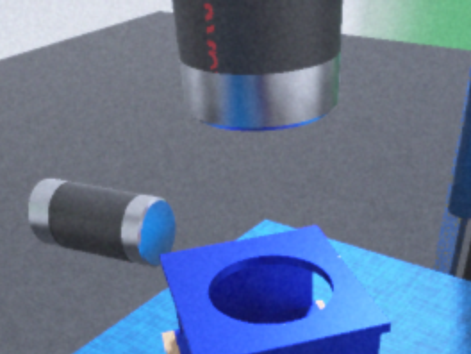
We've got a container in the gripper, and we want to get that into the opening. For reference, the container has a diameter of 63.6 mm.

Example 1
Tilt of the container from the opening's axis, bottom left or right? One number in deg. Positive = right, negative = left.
0
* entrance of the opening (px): [270, 287]
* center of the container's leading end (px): [262, 105]
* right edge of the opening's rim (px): [333, 284]
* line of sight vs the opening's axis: 58°
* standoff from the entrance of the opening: 87.5 mm
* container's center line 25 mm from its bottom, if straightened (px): [259, 34]
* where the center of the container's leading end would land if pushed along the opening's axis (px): [269, 287]
